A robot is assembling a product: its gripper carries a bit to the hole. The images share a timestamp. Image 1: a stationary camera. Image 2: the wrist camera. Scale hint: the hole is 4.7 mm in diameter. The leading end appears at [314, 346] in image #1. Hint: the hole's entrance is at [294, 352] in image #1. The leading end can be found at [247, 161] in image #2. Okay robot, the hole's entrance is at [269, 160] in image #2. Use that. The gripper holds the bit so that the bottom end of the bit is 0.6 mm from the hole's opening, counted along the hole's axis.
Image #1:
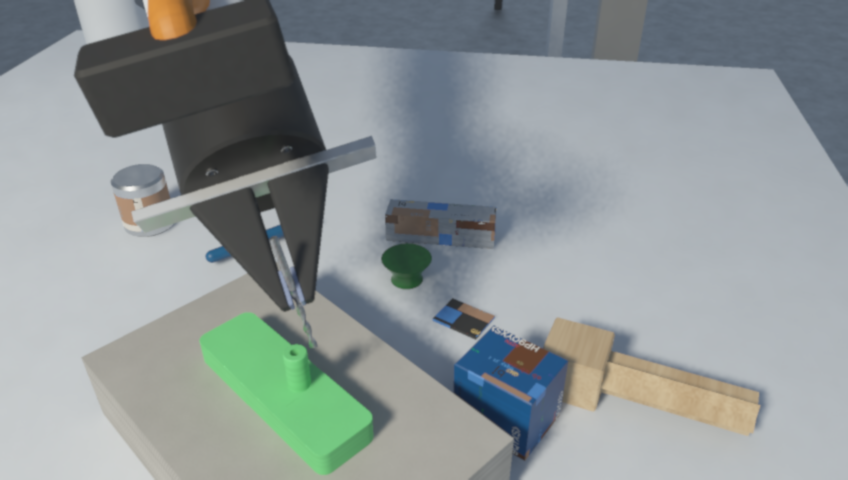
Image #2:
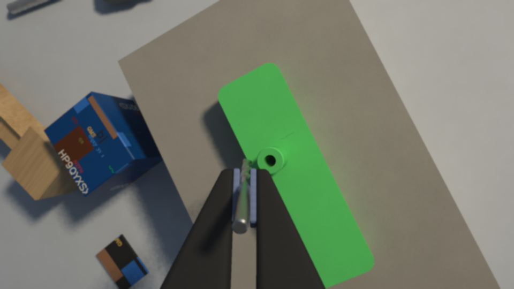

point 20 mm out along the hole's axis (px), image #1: [289, 318]
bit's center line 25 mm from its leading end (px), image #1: [297, 301]
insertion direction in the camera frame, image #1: [0.00, 0.82, 0.58]
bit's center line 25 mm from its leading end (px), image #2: [245, 181]
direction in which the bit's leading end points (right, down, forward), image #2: [0.00, -0.21, 0.98]
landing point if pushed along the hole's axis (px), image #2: [247, 161]
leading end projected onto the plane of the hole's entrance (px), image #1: [314, 347]
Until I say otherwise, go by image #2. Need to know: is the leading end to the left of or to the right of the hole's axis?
left
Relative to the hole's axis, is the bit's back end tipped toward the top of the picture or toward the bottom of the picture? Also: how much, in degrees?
11° down
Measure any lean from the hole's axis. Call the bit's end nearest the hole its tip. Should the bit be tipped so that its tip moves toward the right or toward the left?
Its tip should move toward the right.
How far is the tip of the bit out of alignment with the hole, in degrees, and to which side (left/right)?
10 degrees, left
